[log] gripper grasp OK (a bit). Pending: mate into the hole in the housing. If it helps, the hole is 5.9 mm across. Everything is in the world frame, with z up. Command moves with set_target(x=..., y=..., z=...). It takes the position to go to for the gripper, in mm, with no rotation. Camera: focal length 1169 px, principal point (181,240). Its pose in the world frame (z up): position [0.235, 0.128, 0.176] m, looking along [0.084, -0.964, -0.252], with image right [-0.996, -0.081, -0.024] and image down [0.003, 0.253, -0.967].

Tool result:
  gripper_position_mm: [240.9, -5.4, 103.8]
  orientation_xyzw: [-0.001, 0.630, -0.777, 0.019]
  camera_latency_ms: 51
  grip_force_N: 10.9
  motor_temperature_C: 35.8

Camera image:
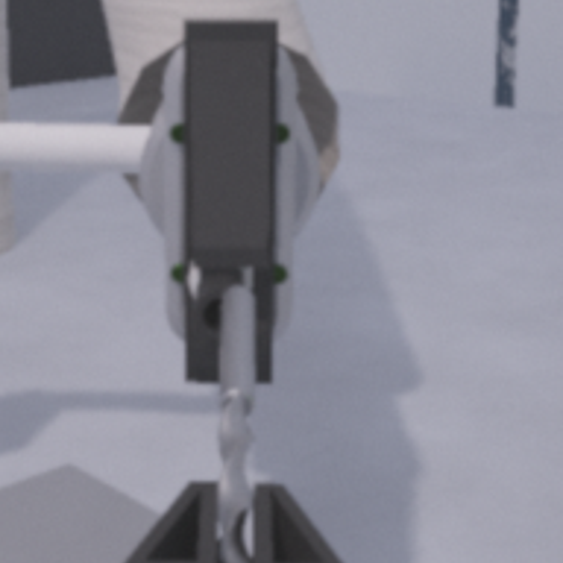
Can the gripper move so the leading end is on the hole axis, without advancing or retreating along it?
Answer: set_target(x=243.9, y=-5.3, z=100.6)
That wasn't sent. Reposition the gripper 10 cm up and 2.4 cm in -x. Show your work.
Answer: Now at [240.9, -5.4, 103.8]
Move by [-24.0, 0.0, 100.0]
x: 240.9 - 24.0 = 216.9
y: -5.4 + 0.0 = -5.4
z: 103.8 + 100.0 = 203.8
Answer: set_target(x=216.9, y=-5.4, z=203.8)
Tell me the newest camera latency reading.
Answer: 51 ms
